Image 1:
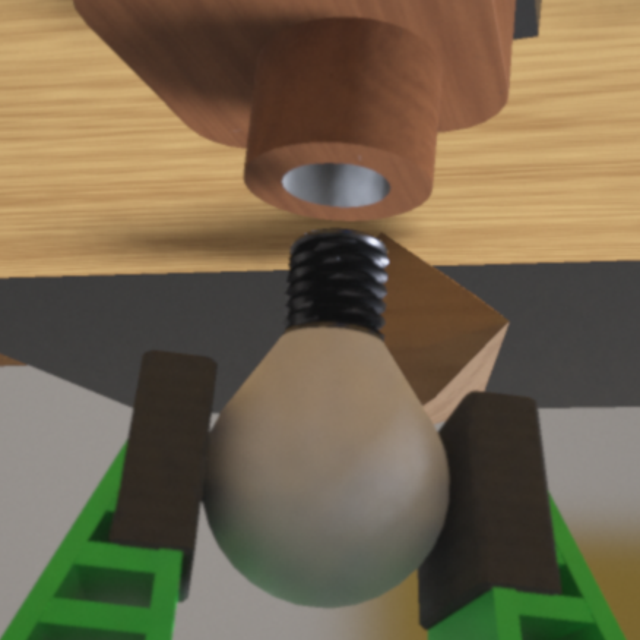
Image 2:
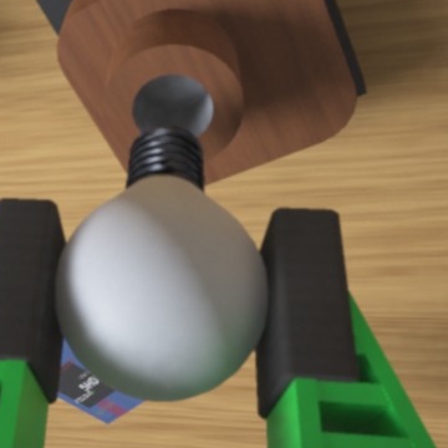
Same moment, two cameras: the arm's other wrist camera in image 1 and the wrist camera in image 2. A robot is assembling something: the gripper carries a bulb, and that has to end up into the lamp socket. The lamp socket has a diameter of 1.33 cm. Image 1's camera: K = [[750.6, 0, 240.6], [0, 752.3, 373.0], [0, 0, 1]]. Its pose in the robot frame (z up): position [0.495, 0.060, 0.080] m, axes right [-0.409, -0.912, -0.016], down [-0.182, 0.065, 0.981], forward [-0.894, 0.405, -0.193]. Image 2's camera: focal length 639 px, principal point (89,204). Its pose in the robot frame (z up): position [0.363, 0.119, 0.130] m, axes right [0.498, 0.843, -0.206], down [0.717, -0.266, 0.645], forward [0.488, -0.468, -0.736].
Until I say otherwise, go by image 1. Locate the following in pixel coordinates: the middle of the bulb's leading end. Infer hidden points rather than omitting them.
(338,248)

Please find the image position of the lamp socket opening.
(336,186)

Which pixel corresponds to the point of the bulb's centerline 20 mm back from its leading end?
(327,412)

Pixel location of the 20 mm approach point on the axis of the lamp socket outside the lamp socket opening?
(320,343)

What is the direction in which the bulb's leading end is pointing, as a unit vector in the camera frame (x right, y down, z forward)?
[0.10, -0.96, 0.26]

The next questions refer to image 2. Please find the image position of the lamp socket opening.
(172,111)

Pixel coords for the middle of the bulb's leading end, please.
(166,153)

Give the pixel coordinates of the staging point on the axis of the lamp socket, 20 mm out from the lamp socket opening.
(170,181)

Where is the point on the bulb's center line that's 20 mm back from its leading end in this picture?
(161,247)

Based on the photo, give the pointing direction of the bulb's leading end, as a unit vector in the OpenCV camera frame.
[0.12, -0.70, 0.71]

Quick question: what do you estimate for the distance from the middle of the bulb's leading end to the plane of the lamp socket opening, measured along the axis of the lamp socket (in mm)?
9 mm

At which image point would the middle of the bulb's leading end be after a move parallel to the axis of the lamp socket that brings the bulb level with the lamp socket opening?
(167,124)

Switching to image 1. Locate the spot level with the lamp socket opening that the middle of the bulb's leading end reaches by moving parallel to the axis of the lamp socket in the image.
(345,178)

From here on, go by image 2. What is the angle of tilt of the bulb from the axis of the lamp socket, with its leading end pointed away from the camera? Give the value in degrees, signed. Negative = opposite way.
-6

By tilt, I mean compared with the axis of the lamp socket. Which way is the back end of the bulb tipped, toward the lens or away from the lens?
Away from the lens

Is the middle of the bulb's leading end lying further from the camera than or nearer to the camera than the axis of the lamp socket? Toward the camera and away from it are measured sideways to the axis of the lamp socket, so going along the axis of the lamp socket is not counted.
Further

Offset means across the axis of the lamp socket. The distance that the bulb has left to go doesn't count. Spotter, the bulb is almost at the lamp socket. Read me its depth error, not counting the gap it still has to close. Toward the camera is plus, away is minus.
-3 mm

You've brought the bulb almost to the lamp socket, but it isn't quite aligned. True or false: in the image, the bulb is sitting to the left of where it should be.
True

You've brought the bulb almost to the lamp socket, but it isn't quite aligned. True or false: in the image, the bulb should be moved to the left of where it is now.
False
